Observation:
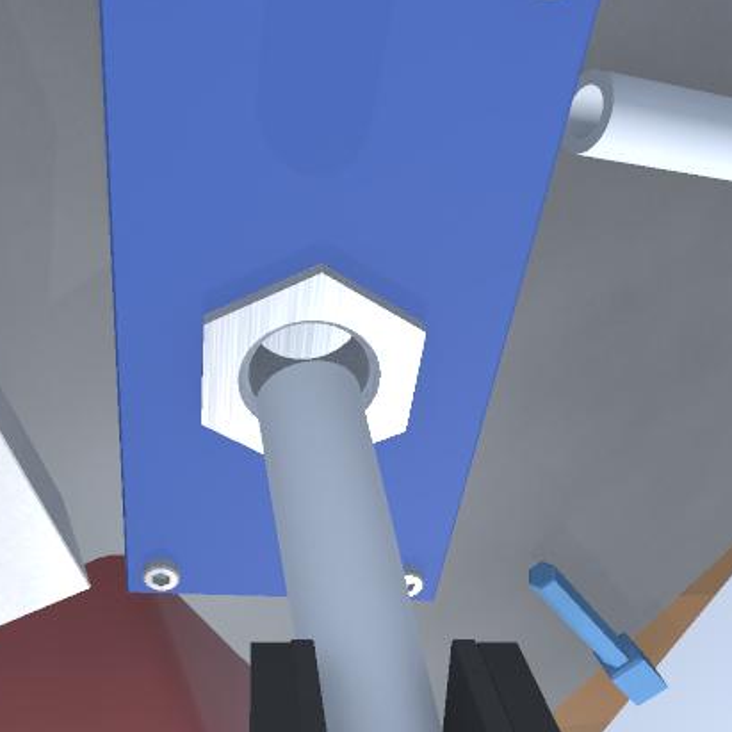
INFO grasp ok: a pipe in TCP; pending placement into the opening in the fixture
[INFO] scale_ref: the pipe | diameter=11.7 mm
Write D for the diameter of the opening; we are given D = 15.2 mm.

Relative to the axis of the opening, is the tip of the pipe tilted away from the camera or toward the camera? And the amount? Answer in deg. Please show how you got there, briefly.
If it were straight, the pipe would be seen about 39° from end-on
It's seen about 48° from end-on
Its tail end leans 48 - 39 = 9° away from the camera, so its tip points toward the camera
Final answer: Toward, 9°

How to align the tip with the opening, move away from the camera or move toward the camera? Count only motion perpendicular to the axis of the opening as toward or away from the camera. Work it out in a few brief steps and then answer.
Tip at [308, 399], opening at [309, 380]
Gap along the axis ≈ 13.5 mm
Pushed straight in, it lands at [303, 326]
Its miss has a component of 54.5 px toward the camera
Scale that way ≈ 6.68 px/mm
Offset = 54.5 / 6.68 = 8.2 mm
Final answer: Away

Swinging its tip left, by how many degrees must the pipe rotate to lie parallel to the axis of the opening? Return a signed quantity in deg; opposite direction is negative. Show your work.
Tip at [308, 399]
30 mm back along its center line: [354, 626]
If it were straight, that would be at [321, 604]
The difference has a component of 31.7 px right
At about 10.52 px/mm, that's 31.7 / 10.52 = 3.0 mm
Its tail end leans asin(3.0 / 30) = 6° that way, so its tip points left
Final answer: -6

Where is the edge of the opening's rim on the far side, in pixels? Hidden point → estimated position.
[312, 426]

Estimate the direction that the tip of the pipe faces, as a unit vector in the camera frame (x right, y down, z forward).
[-0.11, -0.83, 0.54]

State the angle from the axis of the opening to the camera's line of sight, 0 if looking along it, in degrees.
38°

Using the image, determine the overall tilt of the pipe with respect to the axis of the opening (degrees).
10°
